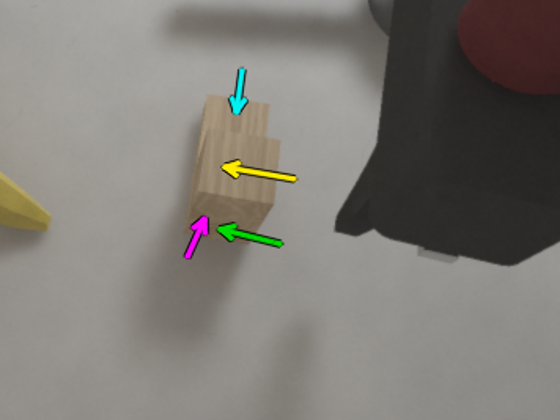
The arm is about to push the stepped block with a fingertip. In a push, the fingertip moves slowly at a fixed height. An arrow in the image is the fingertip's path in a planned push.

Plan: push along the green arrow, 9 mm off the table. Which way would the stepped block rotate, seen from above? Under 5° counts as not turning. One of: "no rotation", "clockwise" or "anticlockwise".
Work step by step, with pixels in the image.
The push goes from (280, 243) to (220, 229).
In the image, it goes mostly left.
The center of mass is at (229, 174). Projected to the push's height, it's at (225, 185).
The push's line passes below the center of mass.
Pushing left, below the center of mass, turns it clockwise.
Answer: clockwise
